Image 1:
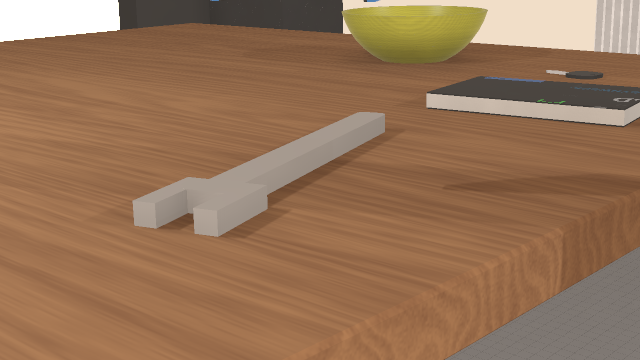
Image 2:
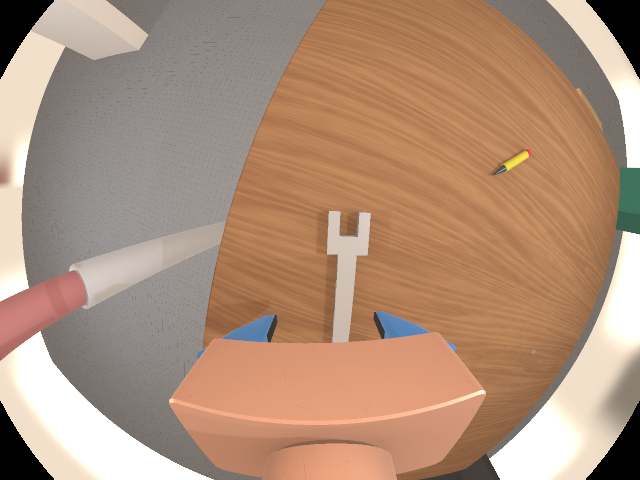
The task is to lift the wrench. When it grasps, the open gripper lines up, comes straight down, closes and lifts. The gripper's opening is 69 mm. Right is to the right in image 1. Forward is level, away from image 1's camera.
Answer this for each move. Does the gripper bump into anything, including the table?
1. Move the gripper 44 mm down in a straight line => No.
